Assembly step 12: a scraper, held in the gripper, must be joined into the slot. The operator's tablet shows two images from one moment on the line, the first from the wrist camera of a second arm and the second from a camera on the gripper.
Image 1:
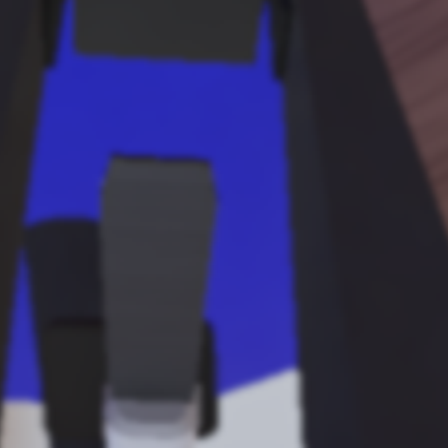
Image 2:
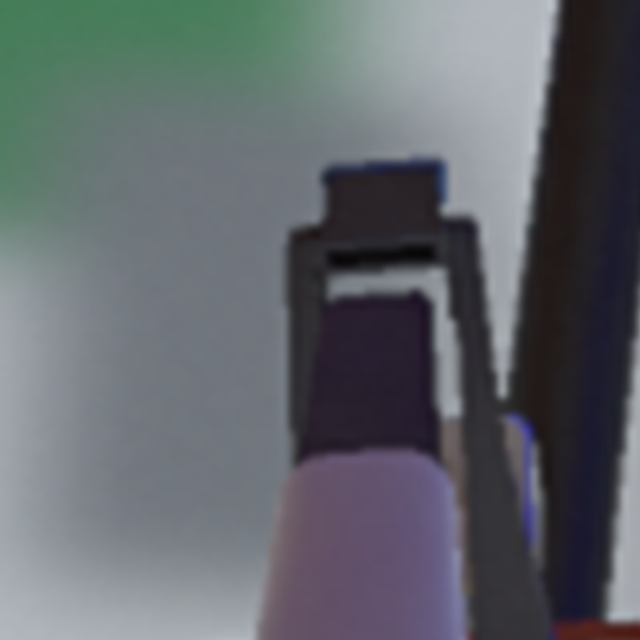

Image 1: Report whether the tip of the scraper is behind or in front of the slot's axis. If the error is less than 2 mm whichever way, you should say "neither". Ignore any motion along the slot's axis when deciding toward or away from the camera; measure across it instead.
neither
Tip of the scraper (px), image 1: (160, 158)
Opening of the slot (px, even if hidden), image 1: (165, 43)
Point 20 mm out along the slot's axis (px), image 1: (160, 163)
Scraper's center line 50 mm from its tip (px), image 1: (153, 348)
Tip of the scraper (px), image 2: (379, 294)
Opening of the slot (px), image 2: (381, 255)
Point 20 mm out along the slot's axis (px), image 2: (379, 296)
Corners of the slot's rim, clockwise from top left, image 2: (326, 250), (434, 242), (436, 261), (328, 269)
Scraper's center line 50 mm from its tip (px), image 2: (372, 434)
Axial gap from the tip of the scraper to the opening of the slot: 19.1 mm
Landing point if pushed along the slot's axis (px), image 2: (381, 256)
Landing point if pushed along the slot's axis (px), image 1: (165, 43)

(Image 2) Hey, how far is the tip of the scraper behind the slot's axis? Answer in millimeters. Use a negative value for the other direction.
0.0
